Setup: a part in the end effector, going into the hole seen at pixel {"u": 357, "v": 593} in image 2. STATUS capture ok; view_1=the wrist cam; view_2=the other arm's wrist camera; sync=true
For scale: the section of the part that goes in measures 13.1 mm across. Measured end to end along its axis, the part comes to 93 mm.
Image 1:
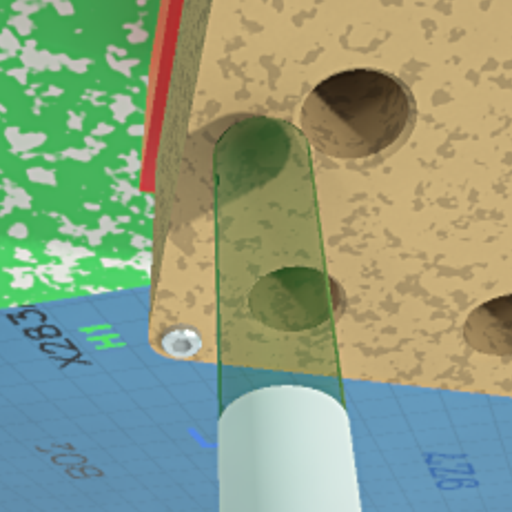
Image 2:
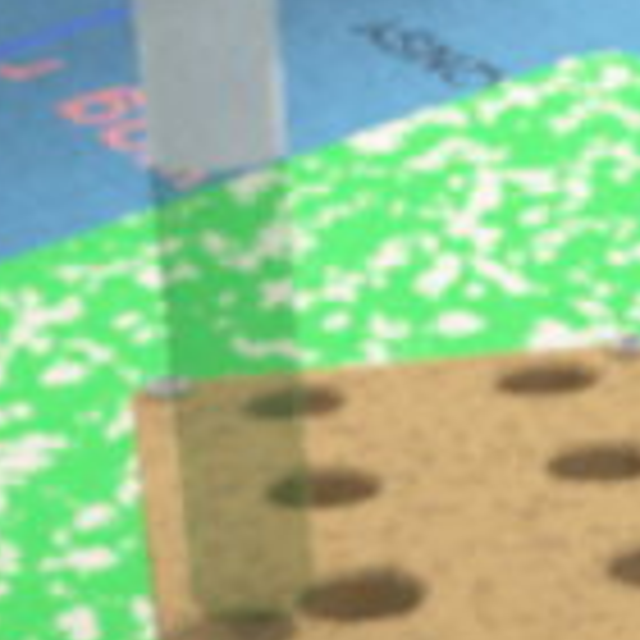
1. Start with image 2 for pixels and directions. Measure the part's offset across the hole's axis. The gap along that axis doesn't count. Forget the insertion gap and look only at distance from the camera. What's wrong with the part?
Too close to the camera.
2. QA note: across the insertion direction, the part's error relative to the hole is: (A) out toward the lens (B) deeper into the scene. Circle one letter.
A
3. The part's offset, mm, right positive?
-11.2 mm
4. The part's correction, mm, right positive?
11.2 mm
